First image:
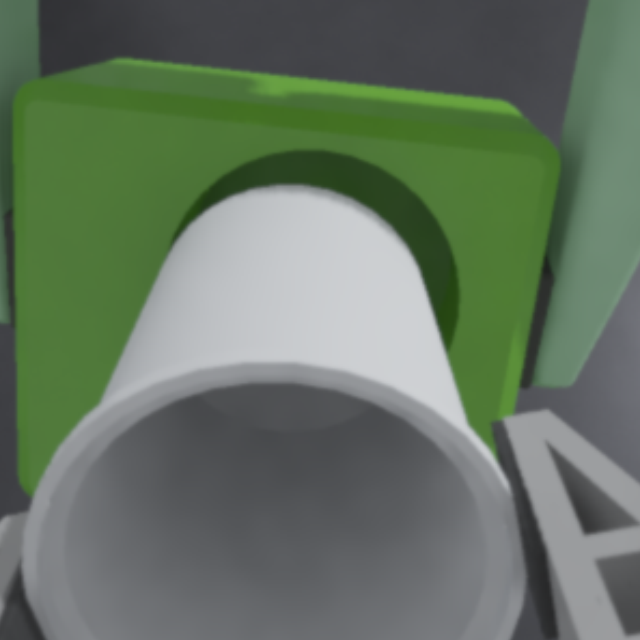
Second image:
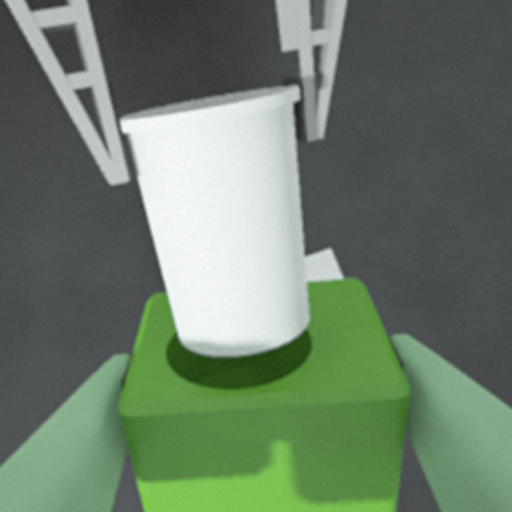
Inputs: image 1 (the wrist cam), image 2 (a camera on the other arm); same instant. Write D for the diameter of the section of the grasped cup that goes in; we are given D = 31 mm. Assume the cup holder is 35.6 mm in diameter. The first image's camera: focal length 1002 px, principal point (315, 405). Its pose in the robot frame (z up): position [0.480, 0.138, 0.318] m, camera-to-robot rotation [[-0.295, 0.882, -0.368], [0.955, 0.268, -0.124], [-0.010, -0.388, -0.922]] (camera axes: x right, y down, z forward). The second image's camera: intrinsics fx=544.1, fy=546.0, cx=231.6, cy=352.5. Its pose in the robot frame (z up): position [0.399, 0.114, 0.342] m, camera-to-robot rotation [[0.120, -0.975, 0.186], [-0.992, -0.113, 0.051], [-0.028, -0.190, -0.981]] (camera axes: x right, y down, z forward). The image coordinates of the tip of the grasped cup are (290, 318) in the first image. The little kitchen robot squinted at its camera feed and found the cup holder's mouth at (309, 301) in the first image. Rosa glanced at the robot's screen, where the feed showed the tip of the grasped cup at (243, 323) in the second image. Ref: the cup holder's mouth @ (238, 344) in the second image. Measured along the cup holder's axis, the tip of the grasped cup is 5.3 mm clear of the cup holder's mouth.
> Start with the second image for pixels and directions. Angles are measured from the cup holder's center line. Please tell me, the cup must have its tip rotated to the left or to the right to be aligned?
To the left.
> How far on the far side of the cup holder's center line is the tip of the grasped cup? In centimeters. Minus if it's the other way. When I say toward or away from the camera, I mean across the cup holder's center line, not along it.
0.05
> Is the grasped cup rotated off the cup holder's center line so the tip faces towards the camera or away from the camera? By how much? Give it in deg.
towards, 6°
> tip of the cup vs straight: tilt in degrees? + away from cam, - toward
-6°
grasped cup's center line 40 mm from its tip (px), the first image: (278, 520)
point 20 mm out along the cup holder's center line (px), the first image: (295, 358)
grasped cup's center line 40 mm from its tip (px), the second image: (214, 147)
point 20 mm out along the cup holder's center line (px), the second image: (231, 268)
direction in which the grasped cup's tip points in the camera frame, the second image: [0.16, 0.87, 0.46]
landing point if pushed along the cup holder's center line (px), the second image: (245, 342)
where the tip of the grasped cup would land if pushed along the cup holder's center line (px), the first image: (294, 304)
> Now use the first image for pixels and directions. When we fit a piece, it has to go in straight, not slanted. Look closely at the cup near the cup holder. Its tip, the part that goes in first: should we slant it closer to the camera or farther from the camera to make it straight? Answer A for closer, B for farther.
B
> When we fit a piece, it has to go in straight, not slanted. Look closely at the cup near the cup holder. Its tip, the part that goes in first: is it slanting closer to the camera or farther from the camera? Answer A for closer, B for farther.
A
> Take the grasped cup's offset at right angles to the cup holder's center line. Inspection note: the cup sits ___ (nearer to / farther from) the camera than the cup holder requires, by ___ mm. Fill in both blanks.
Farther from, 0.8 mm
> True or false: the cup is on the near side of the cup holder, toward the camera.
False
